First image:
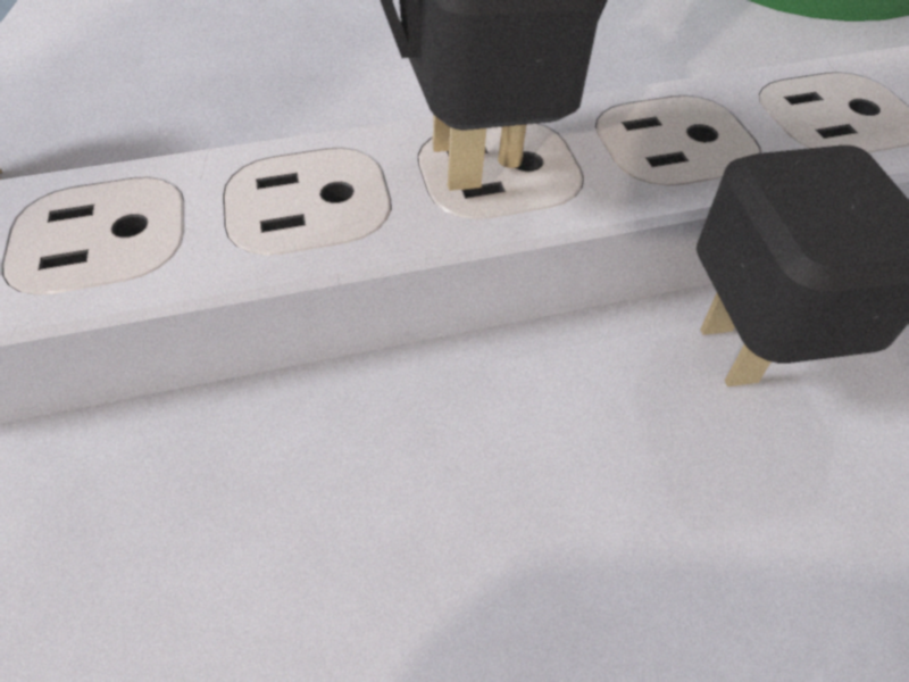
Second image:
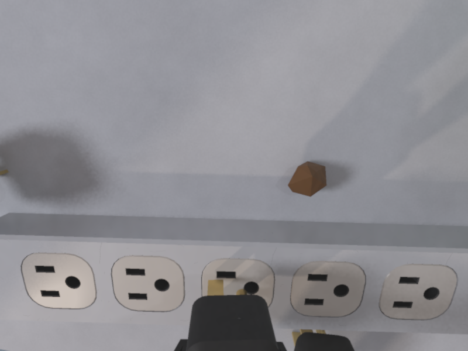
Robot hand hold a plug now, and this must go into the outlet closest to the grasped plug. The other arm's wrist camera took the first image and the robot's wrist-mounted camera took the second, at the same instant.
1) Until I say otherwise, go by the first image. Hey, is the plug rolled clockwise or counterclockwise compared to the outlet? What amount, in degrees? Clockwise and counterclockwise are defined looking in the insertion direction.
0 degrees
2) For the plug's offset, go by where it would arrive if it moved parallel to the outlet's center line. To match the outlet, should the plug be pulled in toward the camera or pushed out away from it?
Pushed out
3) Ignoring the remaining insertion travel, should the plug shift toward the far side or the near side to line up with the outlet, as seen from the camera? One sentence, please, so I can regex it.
It should shift toward the far side.
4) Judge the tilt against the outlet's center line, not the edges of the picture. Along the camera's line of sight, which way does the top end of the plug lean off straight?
Away from the camera
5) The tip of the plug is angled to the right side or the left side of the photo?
It is angled to the left side.
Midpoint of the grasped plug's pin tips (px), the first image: (481, 165)
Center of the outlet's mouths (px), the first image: (499, 166)
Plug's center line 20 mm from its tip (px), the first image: (490, 69)
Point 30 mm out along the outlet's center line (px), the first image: (507, 18)
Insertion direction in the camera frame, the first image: [0.00, 0.62, 0.79]
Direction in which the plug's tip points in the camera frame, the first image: [-0.05, 0.65, 0.76]
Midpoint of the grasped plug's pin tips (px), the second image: (227, 293)
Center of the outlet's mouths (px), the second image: (237, 287)
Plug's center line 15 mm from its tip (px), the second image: (229, 322)
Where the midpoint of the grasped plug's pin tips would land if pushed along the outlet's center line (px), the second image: (227, 289)
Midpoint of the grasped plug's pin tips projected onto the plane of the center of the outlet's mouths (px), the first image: (480, 173)
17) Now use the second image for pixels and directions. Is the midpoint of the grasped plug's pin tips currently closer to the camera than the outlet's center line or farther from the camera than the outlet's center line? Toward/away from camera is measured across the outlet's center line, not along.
Farther
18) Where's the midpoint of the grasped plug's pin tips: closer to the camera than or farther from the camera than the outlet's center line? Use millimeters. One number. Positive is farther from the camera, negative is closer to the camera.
1.4
